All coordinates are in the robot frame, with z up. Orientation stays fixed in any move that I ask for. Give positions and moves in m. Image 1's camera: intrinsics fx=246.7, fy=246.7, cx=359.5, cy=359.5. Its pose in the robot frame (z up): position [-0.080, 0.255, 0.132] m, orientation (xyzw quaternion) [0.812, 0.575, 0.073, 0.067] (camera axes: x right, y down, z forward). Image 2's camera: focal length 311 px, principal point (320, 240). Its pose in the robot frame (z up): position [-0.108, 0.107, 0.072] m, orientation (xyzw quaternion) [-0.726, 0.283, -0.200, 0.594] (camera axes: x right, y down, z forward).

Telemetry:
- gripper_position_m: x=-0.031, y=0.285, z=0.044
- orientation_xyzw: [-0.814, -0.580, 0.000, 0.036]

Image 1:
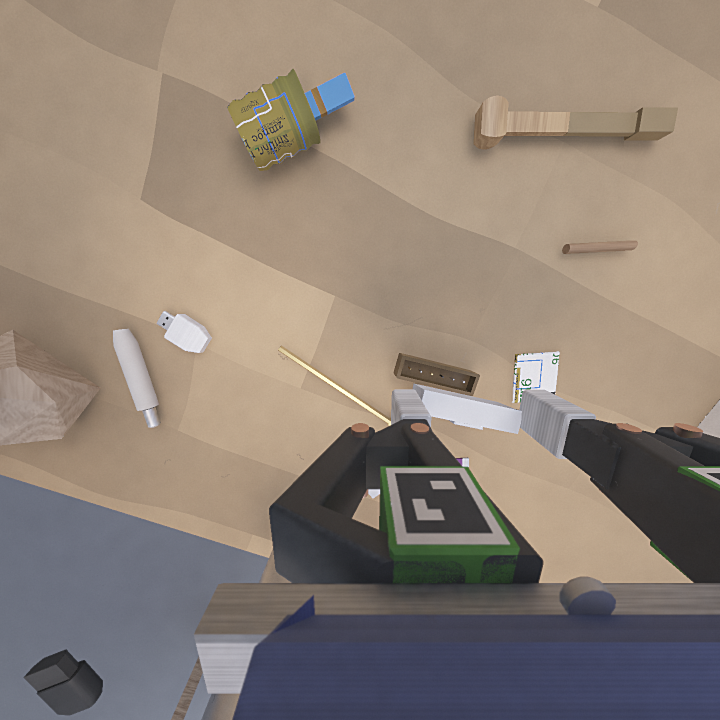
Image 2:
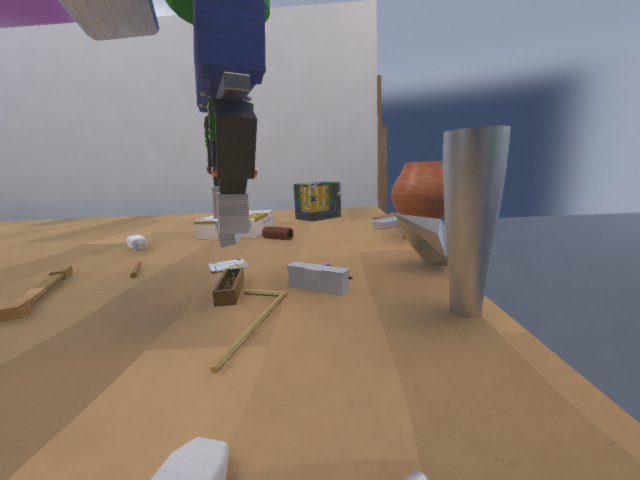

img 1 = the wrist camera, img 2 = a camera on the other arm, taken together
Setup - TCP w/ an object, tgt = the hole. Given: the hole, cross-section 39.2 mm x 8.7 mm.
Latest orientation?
[-0.814, -0.580, 0.000, 0.036]
